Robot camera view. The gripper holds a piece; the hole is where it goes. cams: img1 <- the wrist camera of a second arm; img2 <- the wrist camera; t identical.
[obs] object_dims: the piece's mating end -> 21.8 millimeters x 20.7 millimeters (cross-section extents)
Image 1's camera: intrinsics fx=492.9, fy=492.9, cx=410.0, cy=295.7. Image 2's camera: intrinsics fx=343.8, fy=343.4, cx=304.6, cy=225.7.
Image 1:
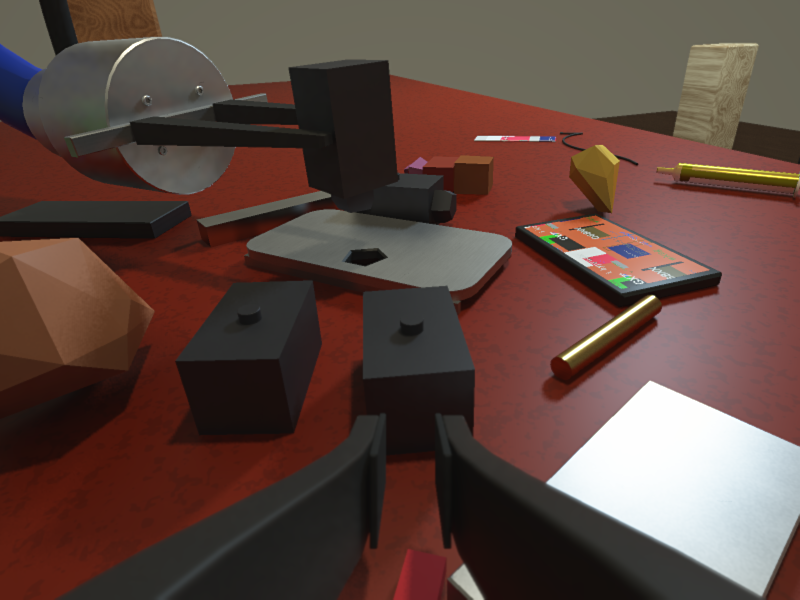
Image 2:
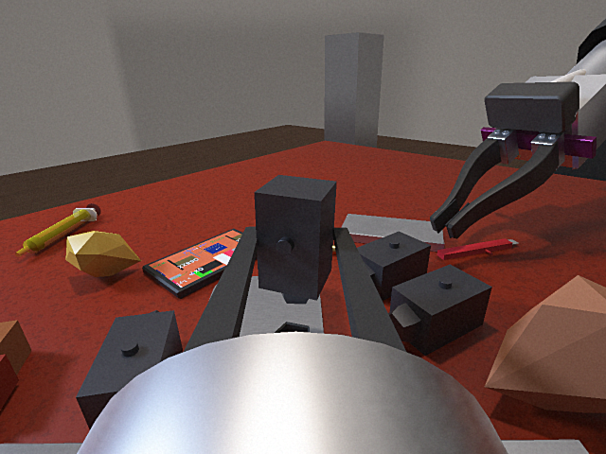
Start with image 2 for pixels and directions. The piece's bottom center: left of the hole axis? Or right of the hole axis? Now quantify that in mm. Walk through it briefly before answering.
Bottom at [296, 295], hole at [292, 335]
Gap along the axis ≈ 28.2 mm
Pushed straight in, it lands at [298, 334]
Its miss has a component of 5.9 px right
Scale that way ≈ 1.69 px/mm
Offset = 5.9 / 1.69 = 3.5 mm
=> Right, 3.5 mm

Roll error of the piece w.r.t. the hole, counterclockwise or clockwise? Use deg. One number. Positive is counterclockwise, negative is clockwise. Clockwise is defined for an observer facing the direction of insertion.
-19

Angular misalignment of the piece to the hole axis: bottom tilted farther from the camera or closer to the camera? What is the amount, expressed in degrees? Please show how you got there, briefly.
Bottom at [296, 295]
50 mm back along its center line: [297, 213]
If it were straight, that would be at [293, 213]
The difference has a component of 0.3 px closer to the camera
At about 0.77 px/mm, that's 0.3 / 0.77 = 0.4 mm
Its upper end leans asin(0.4 / 50) = 0° that way
=> 0°

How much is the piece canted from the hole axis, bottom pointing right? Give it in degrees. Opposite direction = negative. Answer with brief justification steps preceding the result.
Bottom at [296, 295]
50 mm back along its center line: [297, 213]
If it were straight, that would be at [293, 213]
The difference has a component of 3.8 px right
At about 2.01 px/mm, that's 3.8 / 2.01 = 1.9 mm
Its upper end leans asin(1.9 / 50) = 2° that way, so its bottom points left
=> -2

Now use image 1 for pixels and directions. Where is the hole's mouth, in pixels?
[364, 256]

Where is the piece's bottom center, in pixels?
[356, 206]

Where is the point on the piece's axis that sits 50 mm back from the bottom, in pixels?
[342, 99]

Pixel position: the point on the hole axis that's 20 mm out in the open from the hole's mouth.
[361, 220]

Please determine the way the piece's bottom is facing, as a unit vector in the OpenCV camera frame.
[0.07, 0.87, 0.50]

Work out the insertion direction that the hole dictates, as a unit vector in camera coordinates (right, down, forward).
[0.04, 0.88, 0.47]

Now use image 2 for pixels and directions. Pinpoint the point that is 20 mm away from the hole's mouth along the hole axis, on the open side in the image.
[290, 307]

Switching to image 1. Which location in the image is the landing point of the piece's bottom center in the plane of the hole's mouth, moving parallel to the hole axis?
[361, 259]
